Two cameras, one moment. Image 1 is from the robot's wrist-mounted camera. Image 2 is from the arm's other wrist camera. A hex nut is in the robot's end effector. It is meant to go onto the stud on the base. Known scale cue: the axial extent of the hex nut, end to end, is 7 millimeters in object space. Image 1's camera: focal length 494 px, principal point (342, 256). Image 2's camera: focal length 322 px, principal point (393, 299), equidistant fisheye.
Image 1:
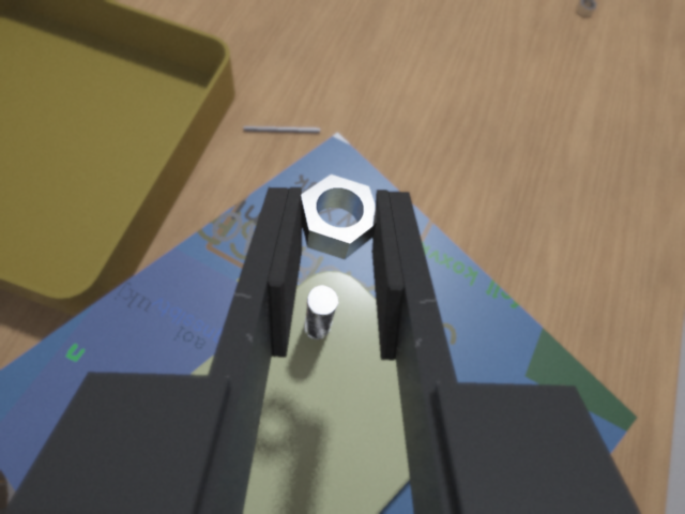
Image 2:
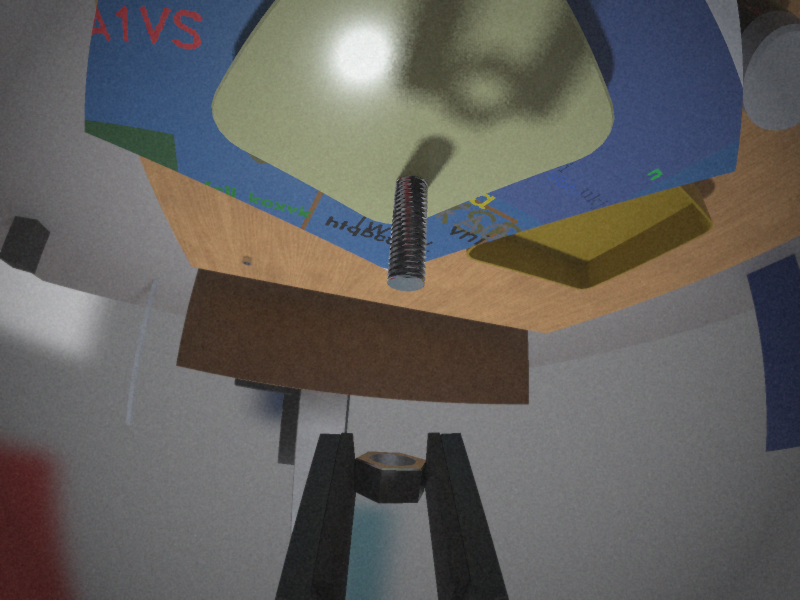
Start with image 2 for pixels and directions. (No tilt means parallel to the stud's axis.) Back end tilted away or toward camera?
away
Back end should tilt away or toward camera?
toward
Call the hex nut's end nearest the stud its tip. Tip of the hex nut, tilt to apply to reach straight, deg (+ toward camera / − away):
-5°
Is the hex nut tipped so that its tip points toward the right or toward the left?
Its tip points toward the right.
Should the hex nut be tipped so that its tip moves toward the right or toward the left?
Its tip should move toward the left.
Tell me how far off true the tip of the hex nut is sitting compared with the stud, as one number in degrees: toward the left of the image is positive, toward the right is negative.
-2°
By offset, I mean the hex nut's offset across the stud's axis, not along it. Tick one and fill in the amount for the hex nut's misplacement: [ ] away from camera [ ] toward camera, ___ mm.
Away from camera, 3.4 mm
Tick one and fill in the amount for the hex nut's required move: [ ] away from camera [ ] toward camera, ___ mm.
Toward camera, 3.4 mm
